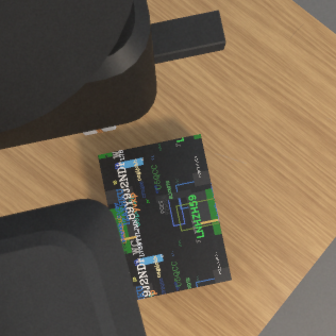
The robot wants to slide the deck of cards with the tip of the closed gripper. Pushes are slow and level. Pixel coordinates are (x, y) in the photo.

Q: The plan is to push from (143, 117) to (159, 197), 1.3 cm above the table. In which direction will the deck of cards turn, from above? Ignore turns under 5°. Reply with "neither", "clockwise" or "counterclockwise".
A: neither
